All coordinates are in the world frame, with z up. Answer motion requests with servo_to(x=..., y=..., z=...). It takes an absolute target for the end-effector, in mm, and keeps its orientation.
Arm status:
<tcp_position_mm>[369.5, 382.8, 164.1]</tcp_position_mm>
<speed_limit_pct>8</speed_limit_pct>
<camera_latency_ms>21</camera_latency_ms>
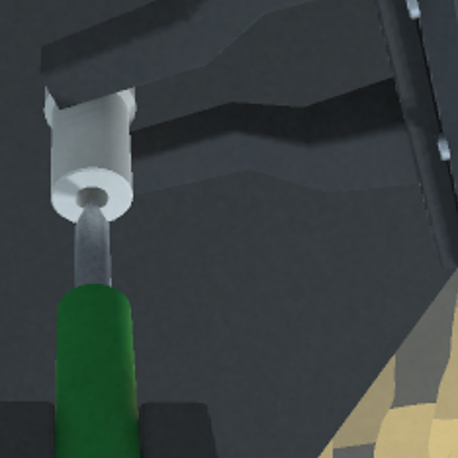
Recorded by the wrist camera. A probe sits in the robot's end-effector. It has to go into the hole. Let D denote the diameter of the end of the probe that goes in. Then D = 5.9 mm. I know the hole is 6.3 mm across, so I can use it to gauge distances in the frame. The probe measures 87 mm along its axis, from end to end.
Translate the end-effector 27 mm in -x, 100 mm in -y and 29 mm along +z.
servo_to(x=342.5, y=282.8, z=193.1)
